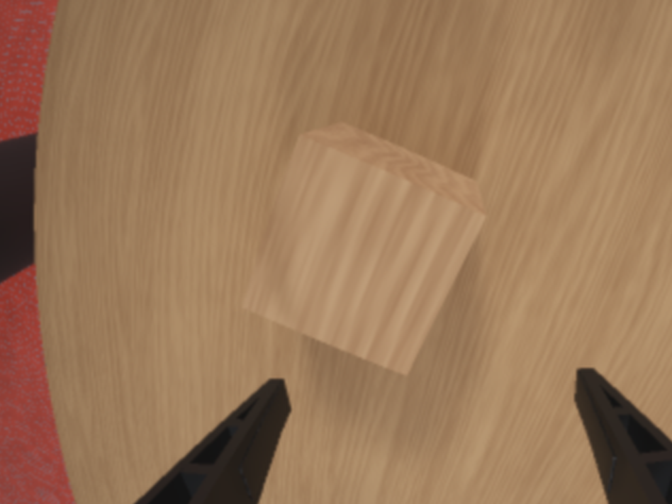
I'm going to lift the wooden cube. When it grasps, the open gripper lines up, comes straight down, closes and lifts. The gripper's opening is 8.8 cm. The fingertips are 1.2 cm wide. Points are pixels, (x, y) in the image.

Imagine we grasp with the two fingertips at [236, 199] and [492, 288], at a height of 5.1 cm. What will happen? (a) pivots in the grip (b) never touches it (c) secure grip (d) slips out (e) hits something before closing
c
